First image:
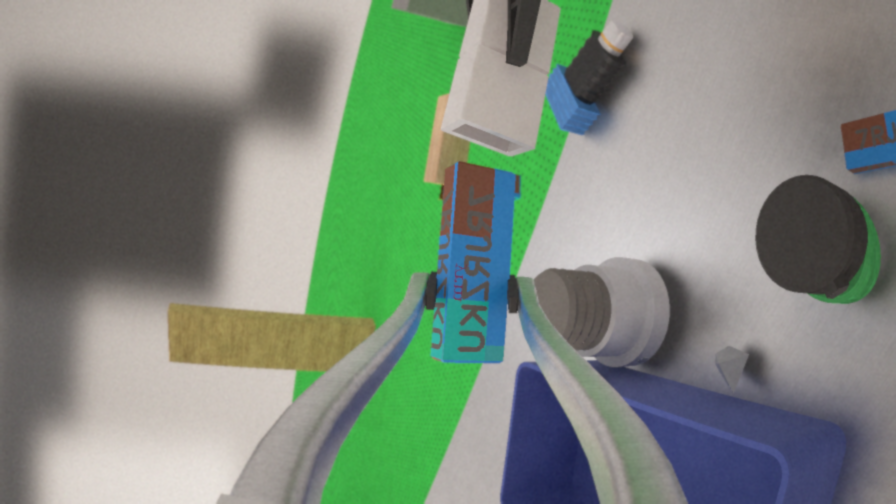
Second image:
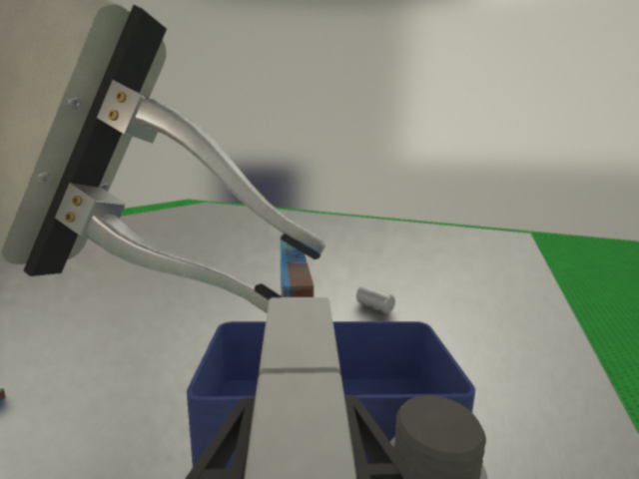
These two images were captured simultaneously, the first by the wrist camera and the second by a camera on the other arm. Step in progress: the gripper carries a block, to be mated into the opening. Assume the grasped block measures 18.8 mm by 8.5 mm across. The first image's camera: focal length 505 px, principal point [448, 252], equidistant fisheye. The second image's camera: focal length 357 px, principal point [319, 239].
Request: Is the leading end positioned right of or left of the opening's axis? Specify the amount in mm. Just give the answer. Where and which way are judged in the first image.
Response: 0.0 mm
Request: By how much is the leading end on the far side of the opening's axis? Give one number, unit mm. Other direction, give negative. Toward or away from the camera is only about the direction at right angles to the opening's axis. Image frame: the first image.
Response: 0.1
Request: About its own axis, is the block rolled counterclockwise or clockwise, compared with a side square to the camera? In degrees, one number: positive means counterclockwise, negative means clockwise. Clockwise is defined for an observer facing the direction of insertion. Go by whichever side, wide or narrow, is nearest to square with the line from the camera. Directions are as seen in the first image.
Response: -27
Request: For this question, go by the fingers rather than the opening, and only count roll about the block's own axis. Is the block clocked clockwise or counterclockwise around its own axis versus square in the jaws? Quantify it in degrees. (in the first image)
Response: 27 degrees clockwise
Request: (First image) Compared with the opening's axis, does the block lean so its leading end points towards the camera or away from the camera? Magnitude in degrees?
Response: 0 degrees
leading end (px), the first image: [480, 169]
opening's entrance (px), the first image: [487, 138]
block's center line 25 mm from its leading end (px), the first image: [474, 254]
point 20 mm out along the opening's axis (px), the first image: [473, 202]
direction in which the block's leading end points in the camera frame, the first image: [0.08, -0.99, 0.11]
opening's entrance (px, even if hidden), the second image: [298, 339]
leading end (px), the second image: [299, 317]
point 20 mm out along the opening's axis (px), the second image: [298, 298]
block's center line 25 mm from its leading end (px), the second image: [294, 285]
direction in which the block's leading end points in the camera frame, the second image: [0.13, 0.25, -0.96]
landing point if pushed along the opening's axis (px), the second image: [299, 339]
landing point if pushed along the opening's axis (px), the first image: [487, 138]
